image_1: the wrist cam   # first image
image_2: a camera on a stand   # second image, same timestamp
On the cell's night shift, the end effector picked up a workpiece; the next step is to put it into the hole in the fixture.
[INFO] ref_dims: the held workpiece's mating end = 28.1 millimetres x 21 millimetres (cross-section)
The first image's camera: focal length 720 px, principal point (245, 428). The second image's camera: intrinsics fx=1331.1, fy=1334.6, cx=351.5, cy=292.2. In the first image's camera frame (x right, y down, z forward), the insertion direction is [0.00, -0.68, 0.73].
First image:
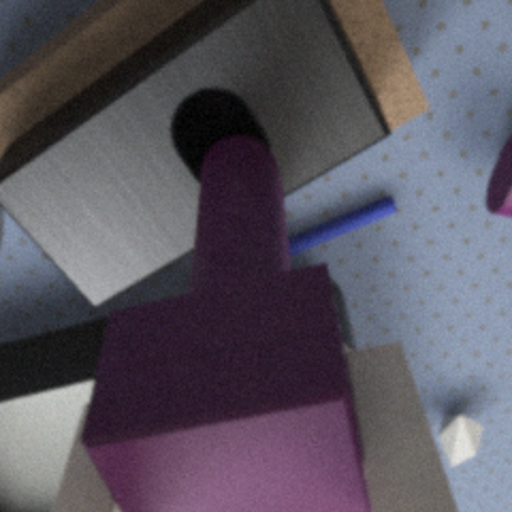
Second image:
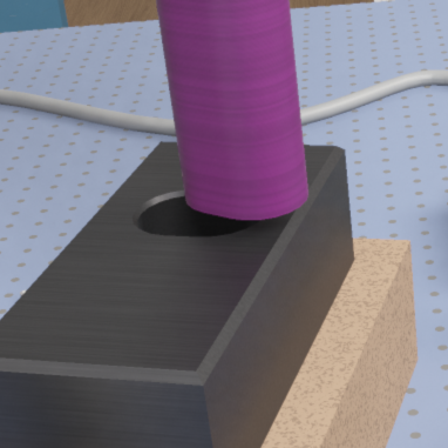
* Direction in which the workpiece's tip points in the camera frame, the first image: [0.00, -0.68, 0.73]
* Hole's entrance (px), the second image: (200, 212)
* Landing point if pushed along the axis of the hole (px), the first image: (243, 179)
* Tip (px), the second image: (246, 195)
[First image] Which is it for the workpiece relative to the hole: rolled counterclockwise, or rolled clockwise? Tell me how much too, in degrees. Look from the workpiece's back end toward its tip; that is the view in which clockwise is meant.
Clockwise, 18°
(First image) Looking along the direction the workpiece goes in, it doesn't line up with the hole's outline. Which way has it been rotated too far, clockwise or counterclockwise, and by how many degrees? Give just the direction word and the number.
clockwise 18
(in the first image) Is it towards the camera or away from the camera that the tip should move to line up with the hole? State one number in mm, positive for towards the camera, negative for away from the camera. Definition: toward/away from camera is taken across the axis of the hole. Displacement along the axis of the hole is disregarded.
9.7
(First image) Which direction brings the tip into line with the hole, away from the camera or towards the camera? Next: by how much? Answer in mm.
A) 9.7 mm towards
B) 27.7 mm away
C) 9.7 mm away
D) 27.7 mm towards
A
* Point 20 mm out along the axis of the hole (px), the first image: (219, 175)
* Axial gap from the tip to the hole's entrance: 4.6 mm
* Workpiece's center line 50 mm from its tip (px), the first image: (243, 284)
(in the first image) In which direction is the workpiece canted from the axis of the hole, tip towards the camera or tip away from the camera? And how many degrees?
0°
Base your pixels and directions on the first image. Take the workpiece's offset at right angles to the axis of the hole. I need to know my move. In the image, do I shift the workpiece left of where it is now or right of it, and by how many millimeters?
Left of it, 6.3 mm
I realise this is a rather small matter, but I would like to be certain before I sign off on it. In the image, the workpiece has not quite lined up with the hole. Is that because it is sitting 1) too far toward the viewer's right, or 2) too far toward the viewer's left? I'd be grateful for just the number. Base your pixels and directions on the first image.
1
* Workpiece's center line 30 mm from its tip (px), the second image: (230, 64)
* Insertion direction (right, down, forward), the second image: [0.08, 0.87, 0.49]
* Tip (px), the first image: (243, 187)
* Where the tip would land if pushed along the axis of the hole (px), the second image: (249, 214)
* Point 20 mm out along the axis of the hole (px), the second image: (187, 128)
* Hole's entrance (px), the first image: (221, 144)
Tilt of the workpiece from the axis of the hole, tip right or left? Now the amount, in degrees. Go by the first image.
0°
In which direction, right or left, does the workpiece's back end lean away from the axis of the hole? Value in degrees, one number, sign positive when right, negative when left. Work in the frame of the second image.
0
